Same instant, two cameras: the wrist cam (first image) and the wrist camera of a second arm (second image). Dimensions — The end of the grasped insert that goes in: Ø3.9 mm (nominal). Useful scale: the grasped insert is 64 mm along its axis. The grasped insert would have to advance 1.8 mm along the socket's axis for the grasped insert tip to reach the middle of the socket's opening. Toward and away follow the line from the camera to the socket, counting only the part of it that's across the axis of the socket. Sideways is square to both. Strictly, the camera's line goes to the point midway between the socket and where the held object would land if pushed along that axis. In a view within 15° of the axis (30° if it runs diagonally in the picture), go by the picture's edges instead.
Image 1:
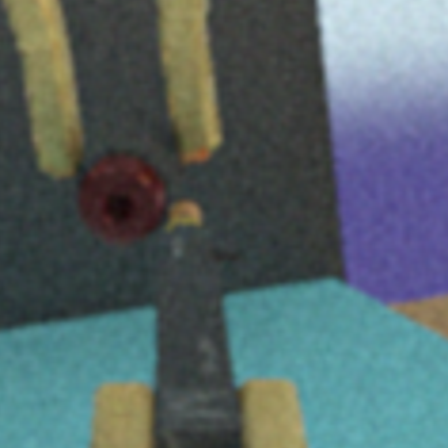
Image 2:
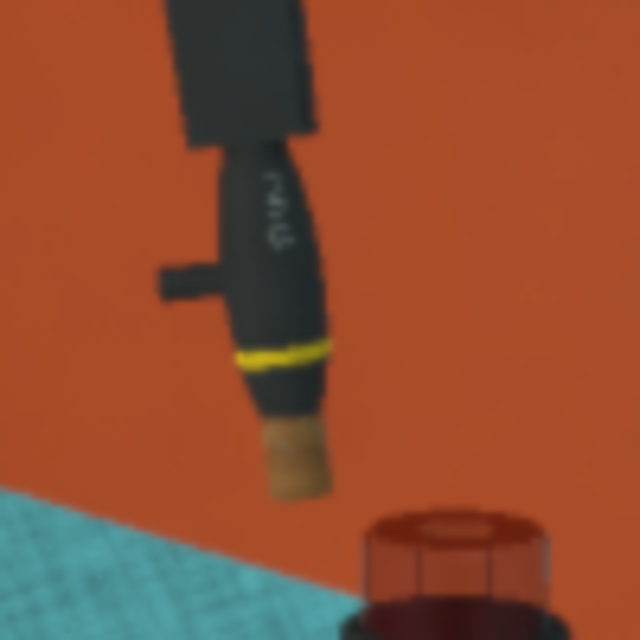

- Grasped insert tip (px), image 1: (184, 214)
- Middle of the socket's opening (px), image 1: (117, 208)
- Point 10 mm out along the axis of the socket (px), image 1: (106, 234)
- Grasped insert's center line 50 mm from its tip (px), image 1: (194, 384)
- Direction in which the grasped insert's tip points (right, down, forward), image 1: [-0.02, -0.37, 0.93]
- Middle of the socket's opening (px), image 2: (456, 529)
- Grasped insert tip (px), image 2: (302, 495)
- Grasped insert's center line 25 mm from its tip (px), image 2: (246, 84)
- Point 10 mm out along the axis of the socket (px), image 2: (457, 366)
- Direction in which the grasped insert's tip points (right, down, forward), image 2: [0.12, 0.98, 0.18]
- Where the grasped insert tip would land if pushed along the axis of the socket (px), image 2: (302, 523)
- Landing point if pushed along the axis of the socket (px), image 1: (186, 210)

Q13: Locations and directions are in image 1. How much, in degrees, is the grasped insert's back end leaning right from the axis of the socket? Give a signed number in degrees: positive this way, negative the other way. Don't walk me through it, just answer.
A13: 7

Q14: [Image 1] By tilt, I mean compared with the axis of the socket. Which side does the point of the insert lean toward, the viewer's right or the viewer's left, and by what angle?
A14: The viewer's left, 7°

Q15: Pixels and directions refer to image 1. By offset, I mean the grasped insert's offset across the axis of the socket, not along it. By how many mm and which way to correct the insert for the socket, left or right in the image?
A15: 9 mm left

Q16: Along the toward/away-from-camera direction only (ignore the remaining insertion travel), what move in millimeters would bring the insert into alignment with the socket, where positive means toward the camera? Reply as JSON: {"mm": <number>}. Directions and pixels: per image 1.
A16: {"mm": -3}

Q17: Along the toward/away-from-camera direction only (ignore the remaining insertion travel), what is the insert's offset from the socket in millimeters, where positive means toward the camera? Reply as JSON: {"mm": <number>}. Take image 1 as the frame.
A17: {"mm": 3}
